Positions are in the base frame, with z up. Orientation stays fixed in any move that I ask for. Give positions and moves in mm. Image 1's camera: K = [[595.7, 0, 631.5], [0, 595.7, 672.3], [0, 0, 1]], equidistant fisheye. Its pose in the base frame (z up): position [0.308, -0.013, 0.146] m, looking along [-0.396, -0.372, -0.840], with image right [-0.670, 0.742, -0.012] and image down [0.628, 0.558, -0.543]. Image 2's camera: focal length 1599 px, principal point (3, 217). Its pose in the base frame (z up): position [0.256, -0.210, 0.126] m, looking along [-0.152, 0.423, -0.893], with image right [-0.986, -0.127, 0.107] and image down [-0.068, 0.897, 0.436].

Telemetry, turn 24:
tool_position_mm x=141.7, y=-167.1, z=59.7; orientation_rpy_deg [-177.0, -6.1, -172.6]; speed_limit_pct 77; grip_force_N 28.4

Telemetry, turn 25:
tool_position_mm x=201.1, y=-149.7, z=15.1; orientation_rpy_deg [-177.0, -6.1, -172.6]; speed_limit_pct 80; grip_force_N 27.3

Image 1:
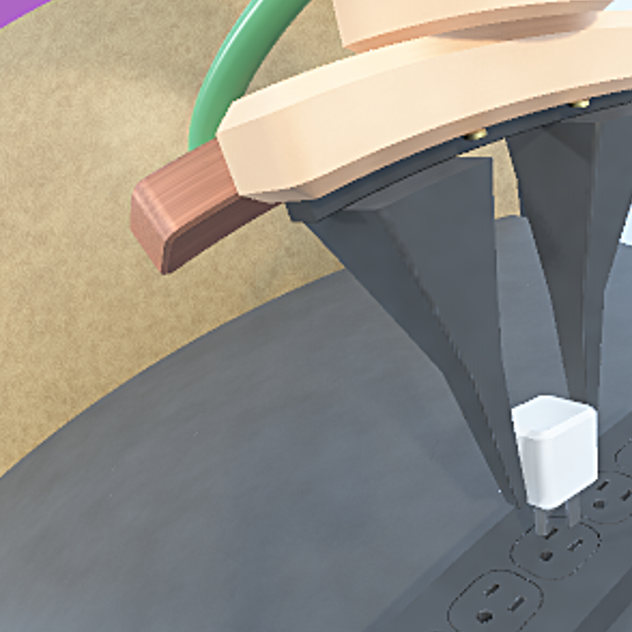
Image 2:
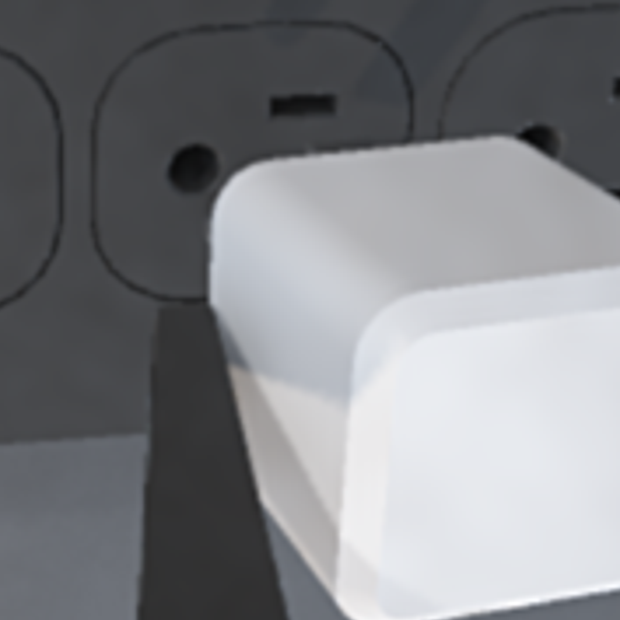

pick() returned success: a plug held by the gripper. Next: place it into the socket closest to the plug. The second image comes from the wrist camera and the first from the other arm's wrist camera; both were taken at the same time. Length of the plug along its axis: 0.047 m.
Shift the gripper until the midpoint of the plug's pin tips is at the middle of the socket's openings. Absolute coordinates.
x=201.3, y=-149.7, z=4.0
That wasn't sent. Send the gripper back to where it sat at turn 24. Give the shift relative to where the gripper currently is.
x=-59.4, y=-17.4, z=44.6
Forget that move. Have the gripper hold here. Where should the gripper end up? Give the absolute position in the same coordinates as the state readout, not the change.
x=201.1, y=-149.7, z=15.1
